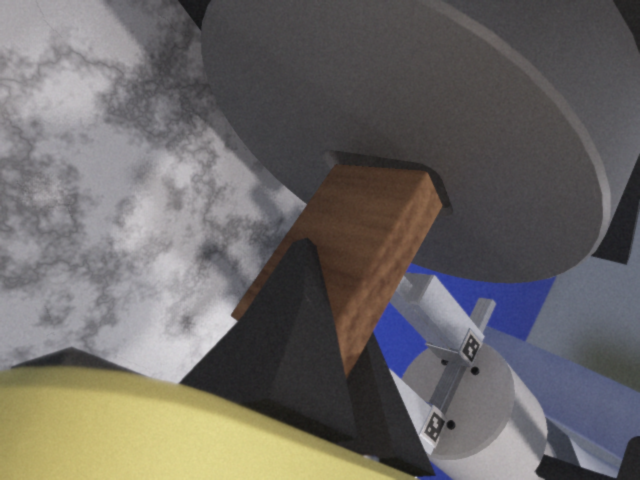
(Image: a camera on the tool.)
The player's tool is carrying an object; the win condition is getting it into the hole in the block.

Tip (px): [385, 183]
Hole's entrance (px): [383, 182]
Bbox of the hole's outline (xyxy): [322, 151, 450, 215]
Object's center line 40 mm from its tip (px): [325, 279]
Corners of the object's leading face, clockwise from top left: [335, 164], [426, 171], [442, 205], [354, 193]
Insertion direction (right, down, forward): [0.52, -0.81, 0.26]
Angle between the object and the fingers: 34.2°
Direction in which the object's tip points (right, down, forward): [0.52, -0.79, 0.32]
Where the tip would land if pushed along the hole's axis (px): [389, 178]
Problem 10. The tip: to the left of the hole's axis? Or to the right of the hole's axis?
Right
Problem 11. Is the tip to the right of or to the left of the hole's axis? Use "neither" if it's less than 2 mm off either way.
neither
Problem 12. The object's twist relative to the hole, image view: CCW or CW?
CCW
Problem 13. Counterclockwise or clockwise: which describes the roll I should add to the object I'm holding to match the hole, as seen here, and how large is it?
Clockwise, 4.1°.
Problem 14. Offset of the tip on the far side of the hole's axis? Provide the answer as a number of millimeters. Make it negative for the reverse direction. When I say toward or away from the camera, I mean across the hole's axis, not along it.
-4.7
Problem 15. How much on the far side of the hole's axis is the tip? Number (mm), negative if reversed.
-4.7
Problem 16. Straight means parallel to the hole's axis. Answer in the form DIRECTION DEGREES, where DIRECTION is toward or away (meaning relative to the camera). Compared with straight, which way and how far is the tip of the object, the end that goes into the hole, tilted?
away 3.5
